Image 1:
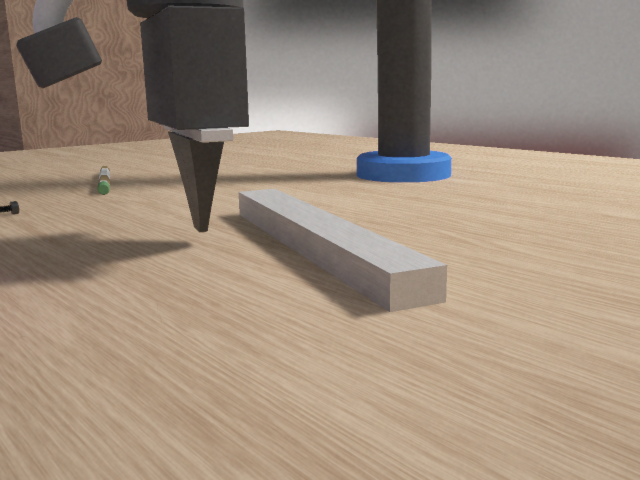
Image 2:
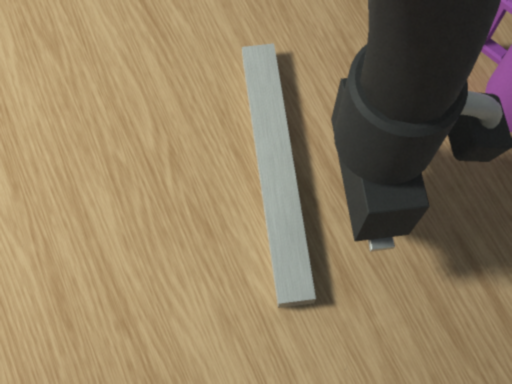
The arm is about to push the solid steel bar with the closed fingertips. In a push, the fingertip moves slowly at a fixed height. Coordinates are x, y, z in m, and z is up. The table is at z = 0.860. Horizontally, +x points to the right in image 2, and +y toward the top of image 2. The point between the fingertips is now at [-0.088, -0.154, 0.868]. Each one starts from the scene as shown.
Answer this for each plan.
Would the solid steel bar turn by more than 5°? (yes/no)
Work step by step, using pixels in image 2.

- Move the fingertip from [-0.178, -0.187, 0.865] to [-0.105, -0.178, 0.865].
Center of mass: [275, 167]
Path: [237, 249] to [333, 237]
Looking along the push, its line passes 0.061 m right of the center of mass.
Pushing on the right turns it counterclockwise.
Answer: yes

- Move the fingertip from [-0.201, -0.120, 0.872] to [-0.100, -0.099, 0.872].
Center of mass: [275, 167]
Path: [207, 163] to [337, 138]
Looking along the push, its line passes 0.013 m left of the center of mass.
Pushing on the left turns it clockwise.
Answer: yes

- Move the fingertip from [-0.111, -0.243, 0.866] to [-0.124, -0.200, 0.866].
Center of mass: [275, 167]
Path: [329, 323] to [309, 265]
The line of the push goes through the center of mass.
That leaves almost no lever to turn it.
Answer: no
